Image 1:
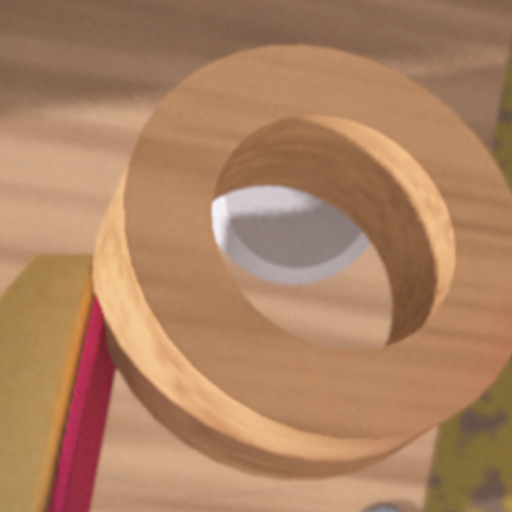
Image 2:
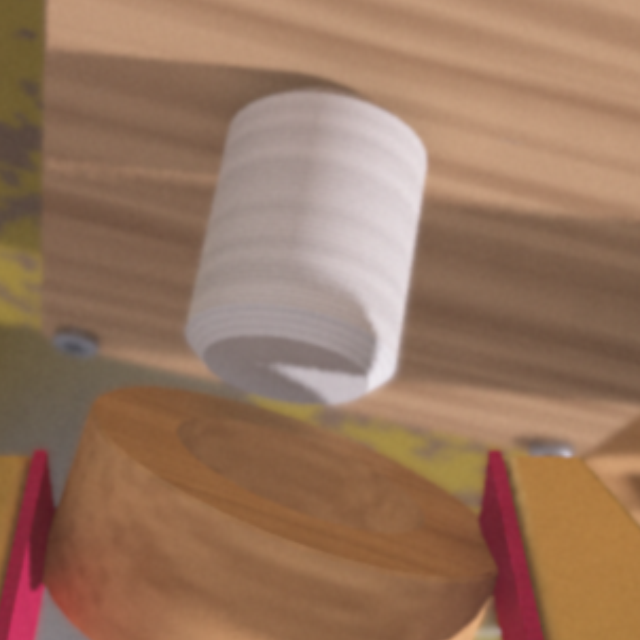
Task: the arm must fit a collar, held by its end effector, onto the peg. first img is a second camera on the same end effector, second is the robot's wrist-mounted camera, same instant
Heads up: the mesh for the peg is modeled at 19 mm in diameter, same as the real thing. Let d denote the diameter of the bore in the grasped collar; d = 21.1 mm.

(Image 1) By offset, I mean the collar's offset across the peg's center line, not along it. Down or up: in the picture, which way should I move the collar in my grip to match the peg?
up
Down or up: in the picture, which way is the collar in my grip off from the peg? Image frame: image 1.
down
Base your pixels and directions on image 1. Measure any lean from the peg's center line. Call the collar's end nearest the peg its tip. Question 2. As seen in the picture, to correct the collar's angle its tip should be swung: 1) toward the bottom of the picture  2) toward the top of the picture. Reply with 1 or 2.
2
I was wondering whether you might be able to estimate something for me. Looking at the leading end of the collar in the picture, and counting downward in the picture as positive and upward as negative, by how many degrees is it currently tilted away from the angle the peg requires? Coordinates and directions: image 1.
+32°
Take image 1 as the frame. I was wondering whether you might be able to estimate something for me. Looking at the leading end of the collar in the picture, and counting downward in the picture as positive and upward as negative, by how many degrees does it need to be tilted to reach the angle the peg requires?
-32°
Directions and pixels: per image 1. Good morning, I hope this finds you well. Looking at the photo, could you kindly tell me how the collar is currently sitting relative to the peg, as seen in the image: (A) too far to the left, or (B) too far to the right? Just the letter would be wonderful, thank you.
A
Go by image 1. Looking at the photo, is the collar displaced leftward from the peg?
Yes
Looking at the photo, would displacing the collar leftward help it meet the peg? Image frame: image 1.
No
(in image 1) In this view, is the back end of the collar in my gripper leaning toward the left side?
No
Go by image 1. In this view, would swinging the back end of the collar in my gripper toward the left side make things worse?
No
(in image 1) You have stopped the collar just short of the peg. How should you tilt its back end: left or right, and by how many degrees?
Left, 11°
